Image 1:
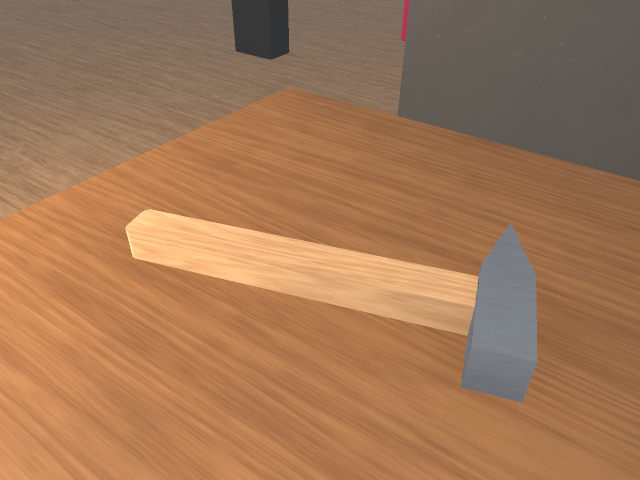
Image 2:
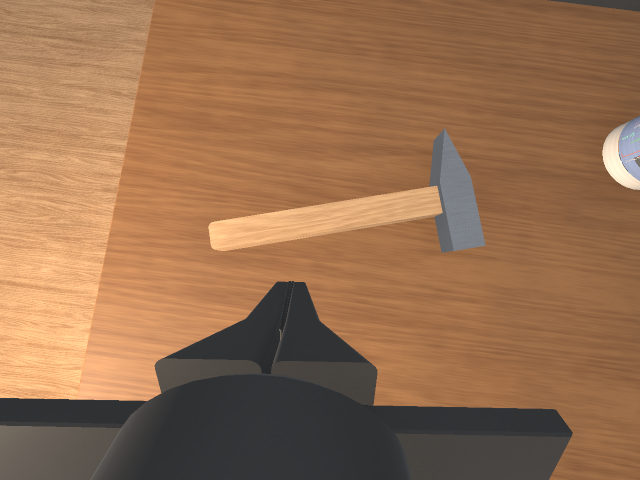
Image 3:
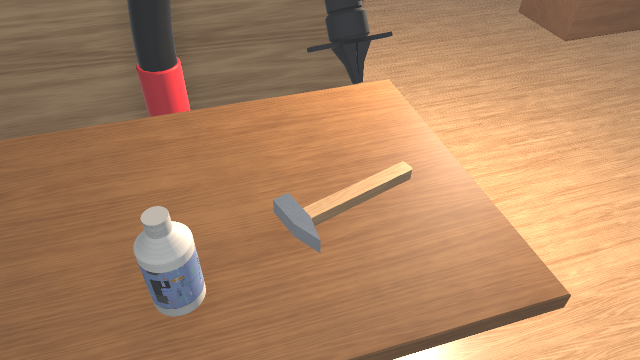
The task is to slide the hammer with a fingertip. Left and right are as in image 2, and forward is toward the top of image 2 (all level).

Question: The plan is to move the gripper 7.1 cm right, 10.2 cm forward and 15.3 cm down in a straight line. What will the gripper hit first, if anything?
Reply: Nothing
